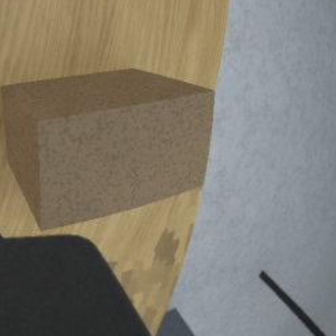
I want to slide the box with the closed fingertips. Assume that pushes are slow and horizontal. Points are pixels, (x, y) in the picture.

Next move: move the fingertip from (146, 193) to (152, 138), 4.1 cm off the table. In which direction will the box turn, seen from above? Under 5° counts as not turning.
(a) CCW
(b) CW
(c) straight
a
